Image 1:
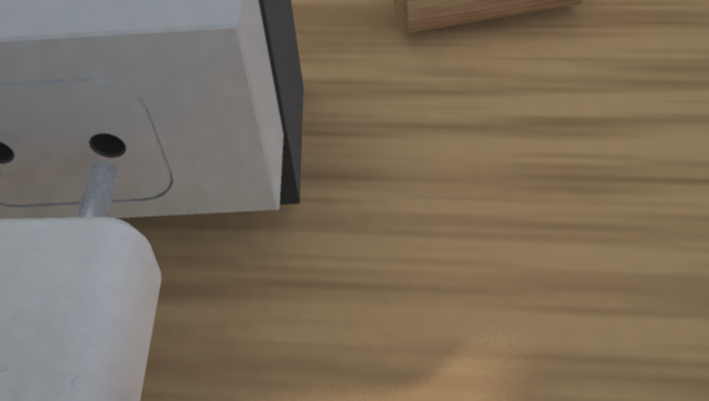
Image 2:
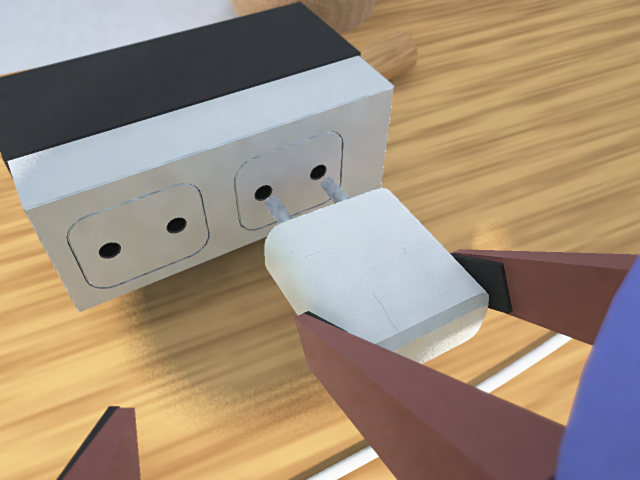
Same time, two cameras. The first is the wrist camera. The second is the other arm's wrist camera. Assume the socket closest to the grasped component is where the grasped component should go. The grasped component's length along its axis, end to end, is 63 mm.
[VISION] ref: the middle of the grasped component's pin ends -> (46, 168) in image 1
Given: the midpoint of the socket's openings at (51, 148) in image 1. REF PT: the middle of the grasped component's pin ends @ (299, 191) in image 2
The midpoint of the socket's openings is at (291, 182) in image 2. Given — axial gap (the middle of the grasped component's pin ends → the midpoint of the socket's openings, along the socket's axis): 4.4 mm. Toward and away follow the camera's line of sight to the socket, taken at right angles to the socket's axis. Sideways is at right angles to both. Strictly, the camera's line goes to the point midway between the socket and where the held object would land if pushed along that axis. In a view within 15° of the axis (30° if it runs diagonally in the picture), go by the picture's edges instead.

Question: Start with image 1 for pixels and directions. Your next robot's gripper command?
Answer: Twist the grasped component 3 degrees counterclockwise, as seen from its rear end. Then guide it straight in.
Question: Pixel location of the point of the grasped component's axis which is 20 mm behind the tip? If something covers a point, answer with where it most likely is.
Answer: (12, 271)
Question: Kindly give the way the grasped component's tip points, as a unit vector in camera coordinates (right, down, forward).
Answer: [-0.02, -0.77, 0.63]
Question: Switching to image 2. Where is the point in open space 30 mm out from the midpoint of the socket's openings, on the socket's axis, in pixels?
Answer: (342, 246)
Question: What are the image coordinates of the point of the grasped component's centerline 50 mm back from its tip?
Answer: (394, 310)
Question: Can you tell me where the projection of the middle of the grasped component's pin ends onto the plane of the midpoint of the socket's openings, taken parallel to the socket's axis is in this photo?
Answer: (292, 182)
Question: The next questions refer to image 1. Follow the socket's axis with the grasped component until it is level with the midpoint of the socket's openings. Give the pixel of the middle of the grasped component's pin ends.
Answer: (53, 149)
